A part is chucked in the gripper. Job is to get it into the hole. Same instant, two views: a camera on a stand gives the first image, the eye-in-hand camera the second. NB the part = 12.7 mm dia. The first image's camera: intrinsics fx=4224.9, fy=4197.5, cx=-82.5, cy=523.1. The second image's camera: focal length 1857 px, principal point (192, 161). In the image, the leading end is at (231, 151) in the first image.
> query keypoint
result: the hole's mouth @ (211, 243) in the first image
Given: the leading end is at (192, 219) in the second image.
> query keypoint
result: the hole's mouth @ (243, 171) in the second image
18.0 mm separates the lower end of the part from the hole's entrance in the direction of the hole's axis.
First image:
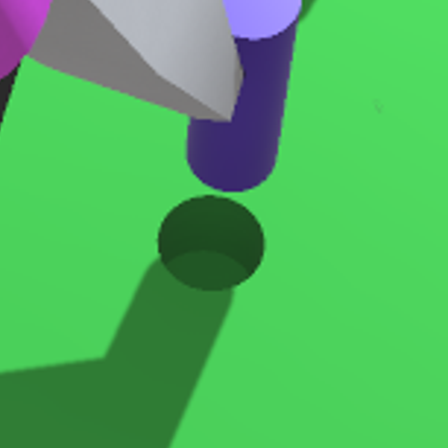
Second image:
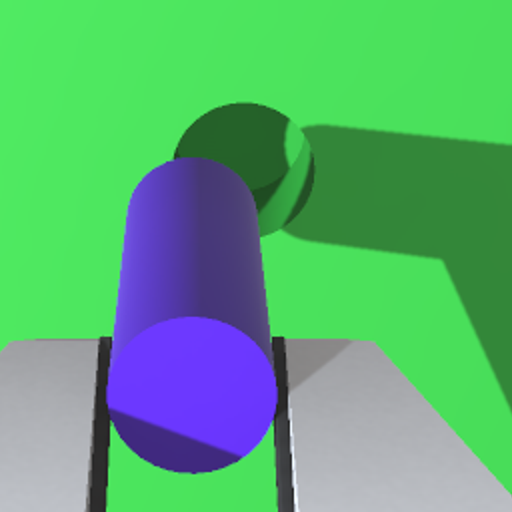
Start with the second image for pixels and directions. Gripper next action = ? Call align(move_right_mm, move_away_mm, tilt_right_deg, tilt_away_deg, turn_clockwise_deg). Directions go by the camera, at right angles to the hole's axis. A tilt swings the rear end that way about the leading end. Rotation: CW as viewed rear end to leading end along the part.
align(5.4, 0.7, 0, 0, 0)
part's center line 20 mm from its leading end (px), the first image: (240, 82)
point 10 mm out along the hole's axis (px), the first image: (215, 211)
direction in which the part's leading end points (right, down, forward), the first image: [0.01, 0.39, 0.92]
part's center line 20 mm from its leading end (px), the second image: (192, 289)
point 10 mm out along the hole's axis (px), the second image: (245, 199)
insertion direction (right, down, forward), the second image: [0.00, -0.28, 0.96]
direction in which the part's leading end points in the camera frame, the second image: [0.00, -0.28, 0.96]
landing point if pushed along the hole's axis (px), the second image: (192, 168)
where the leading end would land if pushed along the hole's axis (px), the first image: (223, 210)
